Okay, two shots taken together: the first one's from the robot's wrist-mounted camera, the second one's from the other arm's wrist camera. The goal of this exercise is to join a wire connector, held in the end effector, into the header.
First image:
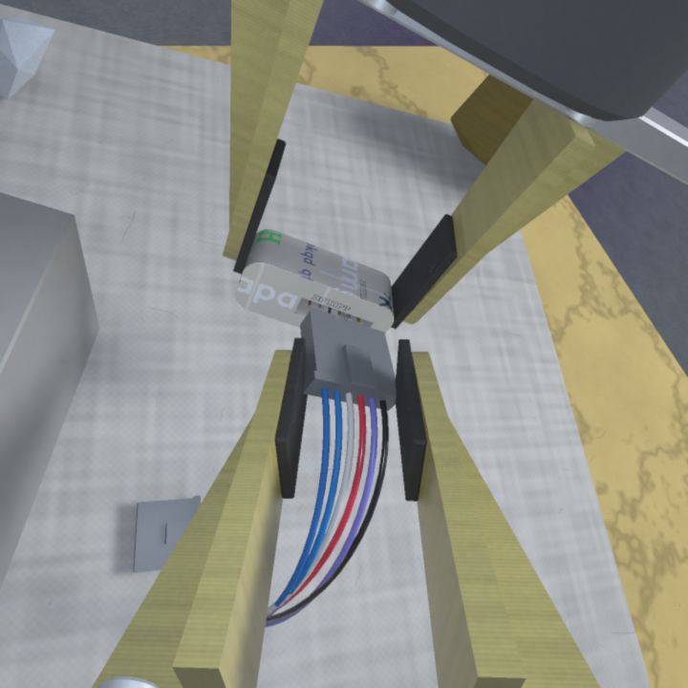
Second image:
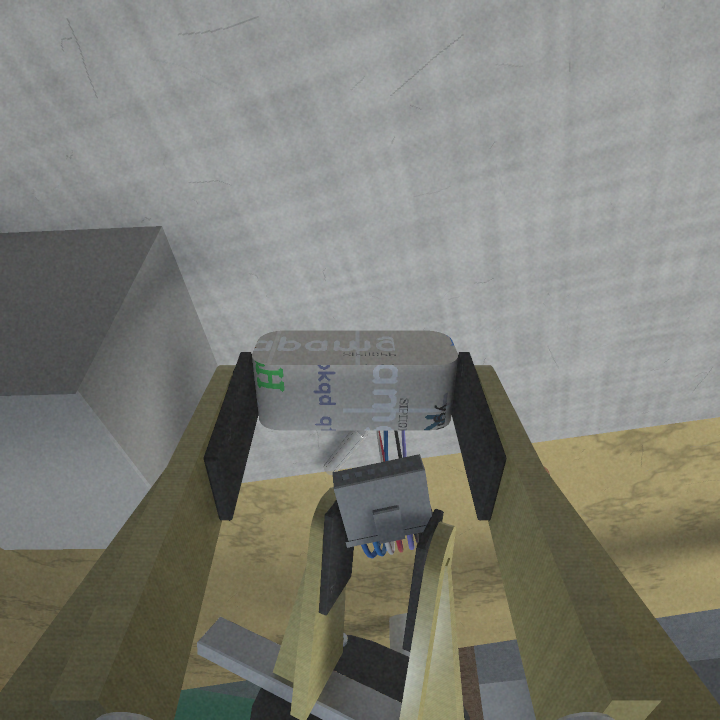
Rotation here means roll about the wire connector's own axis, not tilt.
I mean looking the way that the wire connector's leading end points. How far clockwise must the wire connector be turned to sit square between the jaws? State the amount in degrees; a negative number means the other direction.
-30

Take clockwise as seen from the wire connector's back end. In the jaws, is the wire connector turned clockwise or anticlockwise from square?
clockwise
